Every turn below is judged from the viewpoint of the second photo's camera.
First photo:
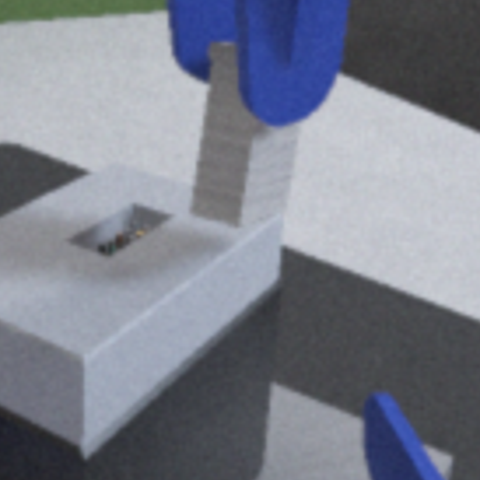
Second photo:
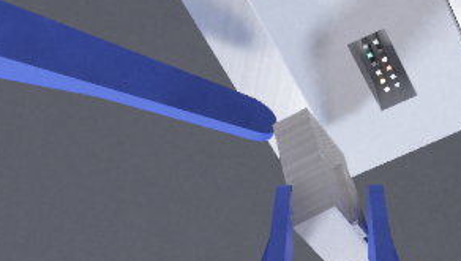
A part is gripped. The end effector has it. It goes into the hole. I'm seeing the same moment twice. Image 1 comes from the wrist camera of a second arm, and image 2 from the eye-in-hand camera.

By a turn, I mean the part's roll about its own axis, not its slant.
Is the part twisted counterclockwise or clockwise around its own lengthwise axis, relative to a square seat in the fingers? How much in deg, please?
counterclockwise, 25.2°
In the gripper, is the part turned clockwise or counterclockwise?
counterclockwise
